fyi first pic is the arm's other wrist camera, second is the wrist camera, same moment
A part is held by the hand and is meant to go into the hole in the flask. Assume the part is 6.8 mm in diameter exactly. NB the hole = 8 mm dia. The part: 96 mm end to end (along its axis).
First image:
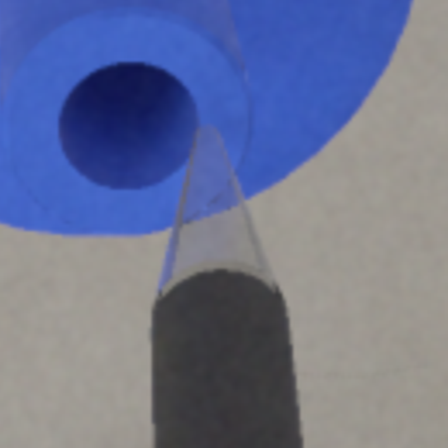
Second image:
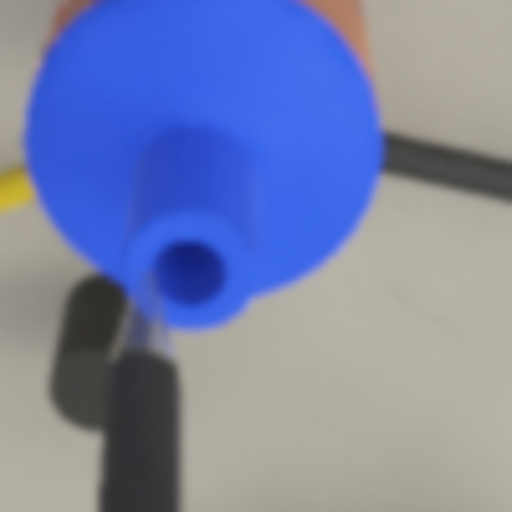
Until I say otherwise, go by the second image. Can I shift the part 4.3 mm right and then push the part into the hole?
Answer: No. Tilt the part's back end 3 degrees left and 3 degrees to the far side, pivoting on its leading end. Then make that move, and guide it straight in.
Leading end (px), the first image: (207, 135)
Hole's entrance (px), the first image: (129, 126)
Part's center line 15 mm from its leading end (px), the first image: (216, 275)
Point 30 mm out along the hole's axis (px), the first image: (167, 403)
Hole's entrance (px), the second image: (188, 273)
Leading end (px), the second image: (146, 275)
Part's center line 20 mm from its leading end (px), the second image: (143, 383)
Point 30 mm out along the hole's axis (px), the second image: (172, 459)
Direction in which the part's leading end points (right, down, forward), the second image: [0.07, -0.27, 0.96]
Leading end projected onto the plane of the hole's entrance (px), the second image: (147, 268)
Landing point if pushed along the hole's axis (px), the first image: (205, 125)

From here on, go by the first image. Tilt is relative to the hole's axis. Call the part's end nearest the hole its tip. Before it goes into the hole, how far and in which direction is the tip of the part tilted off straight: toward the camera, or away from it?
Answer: 3° toward the camera

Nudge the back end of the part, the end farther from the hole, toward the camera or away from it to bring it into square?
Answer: Toward the camera
